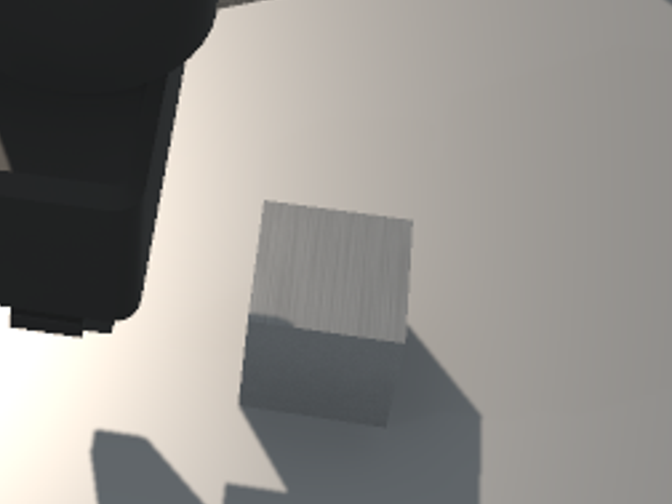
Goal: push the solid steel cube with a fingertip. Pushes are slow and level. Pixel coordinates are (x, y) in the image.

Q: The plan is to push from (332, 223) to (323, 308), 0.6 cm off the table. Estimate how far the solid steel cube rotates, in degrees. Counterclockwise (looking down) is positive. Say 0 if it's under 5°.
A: 0
